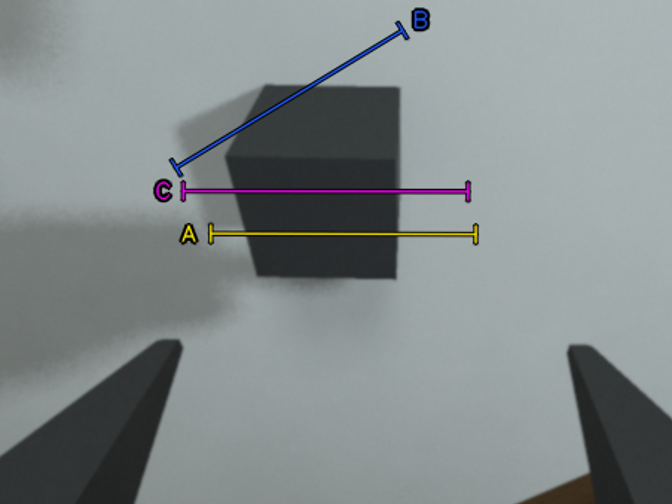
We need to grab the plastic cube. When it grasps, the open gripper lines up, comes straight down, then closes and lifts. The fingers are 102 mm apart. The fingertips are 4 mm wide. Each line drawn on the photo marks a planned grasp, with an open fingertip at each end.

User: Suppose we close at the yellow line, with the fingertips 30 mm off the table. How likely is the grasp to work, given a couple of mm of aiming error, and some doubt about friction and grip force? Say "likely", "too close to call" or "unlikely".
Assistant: likely
